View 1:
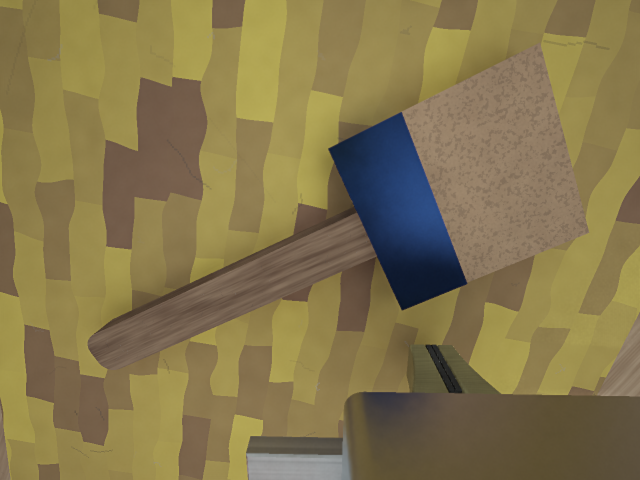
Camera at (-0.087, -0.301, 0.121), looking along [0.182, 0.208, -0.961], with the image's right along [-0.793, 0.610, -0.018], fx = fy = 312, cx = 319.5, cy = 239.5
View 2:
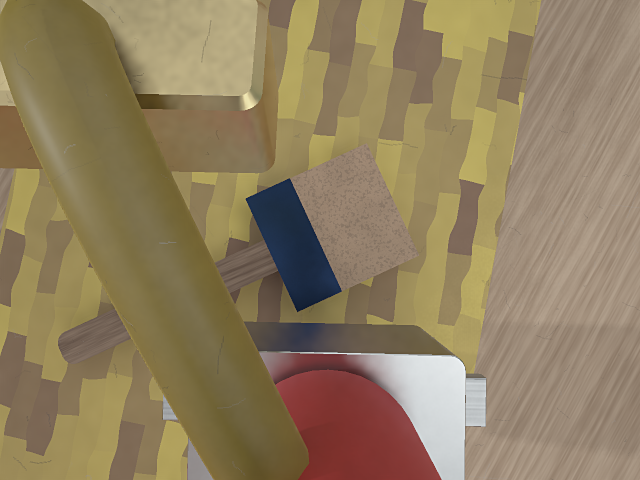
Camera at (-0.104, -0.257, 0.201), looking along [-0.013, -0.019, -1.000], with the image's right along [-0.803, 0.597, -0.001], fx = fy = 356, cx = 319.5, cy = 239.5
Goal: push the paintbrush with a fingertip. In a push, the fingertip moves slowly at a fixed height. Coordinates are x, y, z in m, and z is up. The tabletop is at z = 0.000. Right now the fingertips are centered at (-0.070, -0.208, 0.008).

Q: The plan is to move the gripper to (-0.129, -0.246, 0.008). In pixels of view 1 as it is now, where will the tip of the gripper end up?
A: (511, 203)

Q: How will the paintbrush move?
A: It slides, and turns counterclockwise by about 15° (seen from above).
